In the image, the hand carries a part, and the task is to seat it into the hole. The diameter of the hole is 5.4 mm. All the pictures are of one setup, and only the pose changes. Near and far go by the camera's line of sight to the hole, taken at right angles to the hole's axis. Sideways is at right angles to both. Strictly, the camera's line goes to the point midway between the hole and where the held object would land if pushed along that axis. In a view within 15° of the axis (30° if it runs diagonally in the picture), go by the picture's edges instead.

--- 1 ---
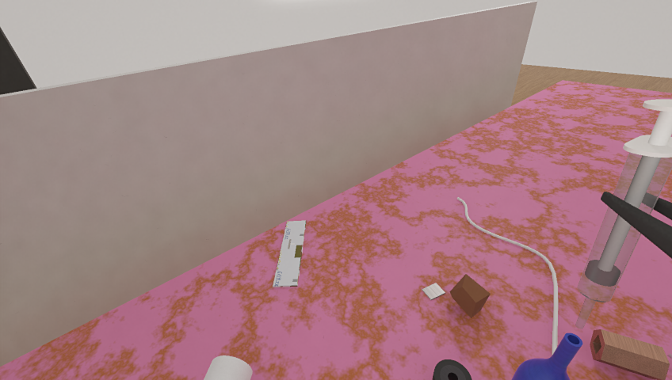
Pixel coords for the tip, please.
(579, 326)
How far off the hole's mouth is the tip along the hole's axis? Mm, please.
10.4 mm

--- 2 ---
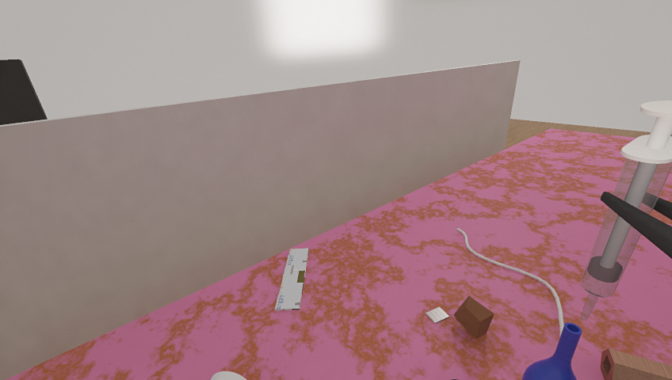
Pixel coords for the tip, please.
(583, 318)
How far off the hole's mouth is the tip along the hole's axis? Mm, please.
9.6 mm

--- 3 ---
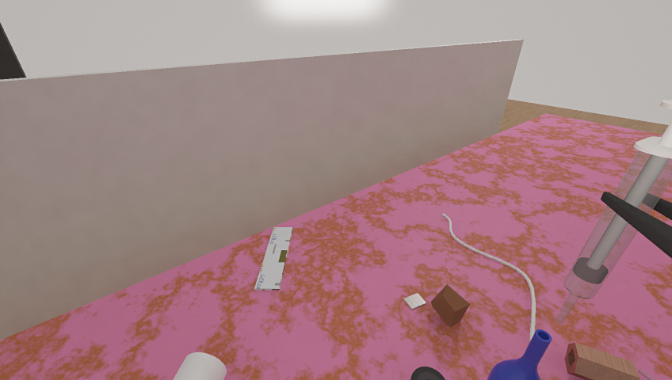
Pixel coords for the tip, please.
(558, 320)
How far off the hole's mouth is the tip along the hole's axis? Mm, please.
12.5 mm
